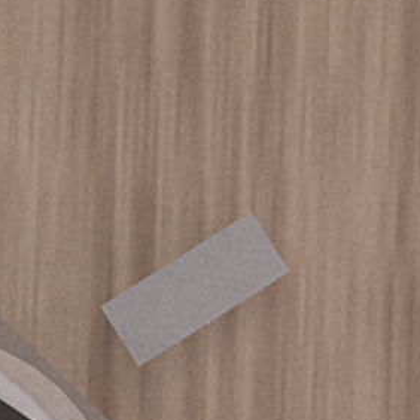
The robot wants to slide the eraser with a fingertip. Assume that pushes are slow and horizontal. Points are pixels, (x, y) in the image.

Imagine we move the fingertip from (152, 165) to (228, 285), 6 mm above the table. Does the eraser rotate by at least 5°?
Yes
